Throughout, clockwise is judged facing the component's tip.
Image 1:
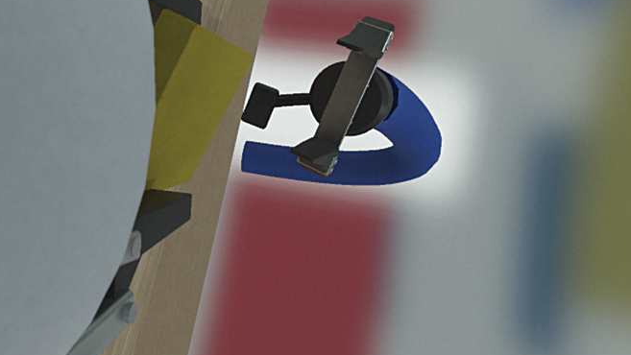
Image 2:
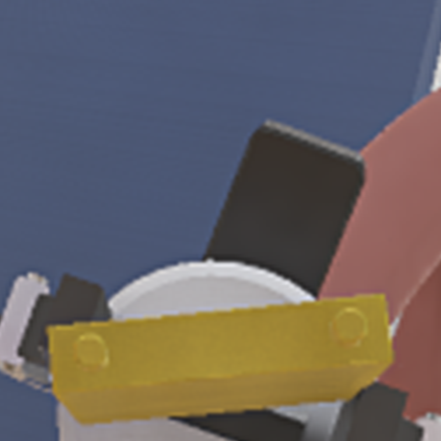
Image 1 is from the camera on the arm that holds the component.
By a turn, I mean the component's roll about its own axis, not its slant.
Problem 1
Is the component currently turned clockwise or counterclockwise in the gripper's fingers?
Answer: counterclockwise
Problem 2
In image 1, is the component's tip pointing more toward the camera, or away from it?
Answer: away
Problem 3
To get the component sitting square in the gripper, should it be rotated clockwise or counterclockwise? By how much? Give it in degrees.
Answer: clockwise, 25 degrees
